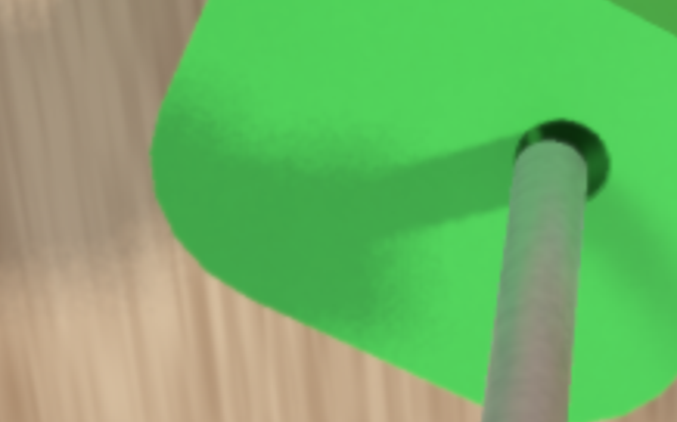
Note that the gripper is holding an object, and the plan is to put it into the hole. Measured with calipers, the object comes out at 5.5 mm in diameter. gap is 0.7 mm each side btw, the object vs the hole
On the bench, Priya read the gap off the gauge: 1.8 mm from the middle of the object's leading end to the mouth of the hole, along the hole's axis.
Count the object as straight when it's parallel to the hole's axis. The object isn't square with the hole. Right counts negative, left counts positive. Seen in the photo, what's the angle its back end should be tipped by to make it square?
2.8°
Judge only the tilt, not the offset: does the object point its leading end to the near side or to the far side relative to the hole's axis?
Near side
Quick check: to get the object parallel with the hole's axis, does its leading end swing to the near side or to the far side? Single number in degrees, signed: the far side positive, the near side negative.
6.1
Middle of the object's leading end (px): (550, 172)
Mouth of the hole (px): (562, 163)
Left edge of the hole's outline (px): (518, 153)
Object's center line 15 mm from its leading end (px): (538, 289)
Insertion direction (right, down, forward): [0.00, -0.53, 0.85]
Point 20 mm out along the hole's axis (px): (538, 290)
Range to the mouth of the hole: 15.7 cm
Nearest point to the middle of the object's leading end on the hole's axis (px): (560, 173)
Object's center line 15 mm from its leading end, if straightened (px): (531, 267)
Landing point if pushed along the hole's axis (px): (553, 162)
